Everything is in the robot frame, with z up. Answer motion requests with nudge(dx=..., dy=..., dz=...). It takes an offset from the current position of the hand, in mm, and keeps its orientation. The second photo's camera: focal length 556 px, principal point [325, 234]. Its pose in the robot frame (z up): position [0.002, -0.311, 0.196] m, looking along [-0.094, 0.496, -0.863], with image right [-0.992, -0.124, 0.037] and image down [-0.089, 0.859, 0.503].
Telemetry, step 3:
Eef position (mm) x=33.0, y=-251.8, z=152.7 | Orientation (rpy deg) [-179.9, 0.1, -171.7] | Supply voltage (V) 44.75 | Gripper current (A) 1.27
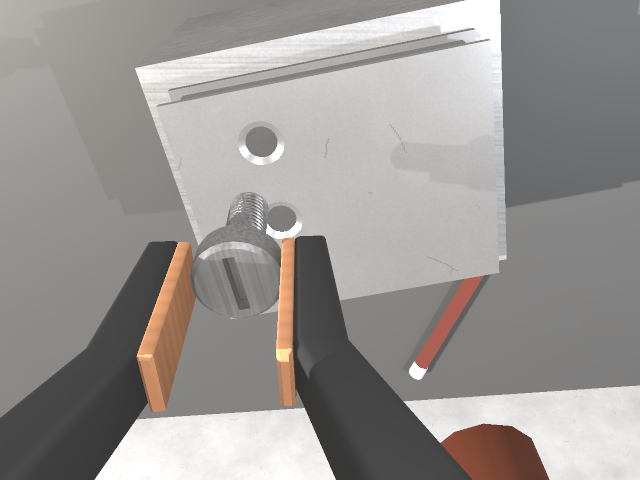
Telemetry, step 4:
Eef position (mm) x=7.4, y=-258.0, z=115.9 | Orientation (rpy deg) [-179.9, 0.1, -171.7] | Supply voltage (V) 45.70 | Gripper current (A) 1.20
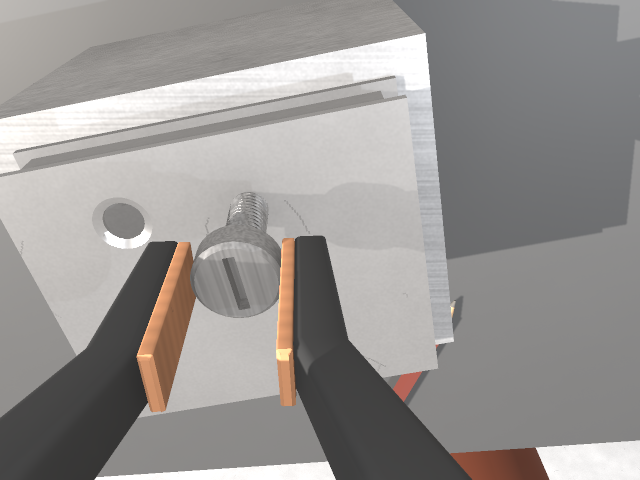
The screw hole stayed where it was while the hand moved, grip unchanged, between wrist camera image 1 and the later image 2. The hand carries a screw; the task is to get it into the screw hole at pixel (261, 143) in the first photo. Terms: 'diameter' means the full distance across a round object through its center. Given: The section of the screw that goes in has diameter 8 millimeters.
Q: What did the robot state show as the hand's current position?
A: x=7.4, y=-258.0, z=115.9
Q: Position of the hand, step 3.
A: x=33.0, y=-251.8, z=152.7
